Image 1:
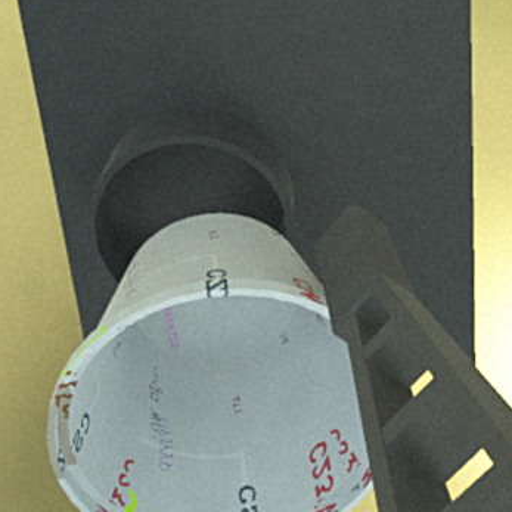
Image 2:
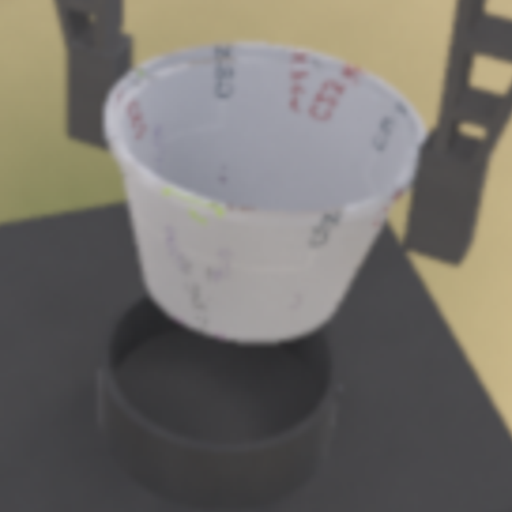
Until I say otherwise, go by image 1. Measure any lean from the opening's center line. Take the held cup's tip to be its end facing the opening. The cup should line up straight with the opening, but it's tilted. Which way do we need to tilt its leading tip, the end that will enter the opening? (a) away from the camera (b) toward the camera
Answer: a
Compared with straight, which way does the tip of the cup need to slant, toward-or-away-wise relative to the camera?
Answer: Away from the camera
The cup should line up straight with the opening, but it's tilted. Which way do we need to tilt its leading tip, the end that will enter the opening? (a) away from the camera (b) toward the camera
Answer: a
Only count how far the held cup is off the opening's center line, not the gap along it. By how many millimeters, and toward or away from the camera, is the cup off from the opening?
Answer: 3 mm away from the camera.
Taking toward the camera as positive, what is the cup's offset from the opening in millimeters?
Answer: -3 mm
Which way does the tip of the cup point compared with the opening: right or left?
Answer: Left
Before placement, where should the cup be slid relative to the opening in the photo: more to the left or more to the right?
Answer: It should be slid more to the left.
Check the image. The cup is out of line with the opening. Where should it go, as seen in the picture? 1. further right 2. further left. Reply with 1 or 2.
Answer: 2
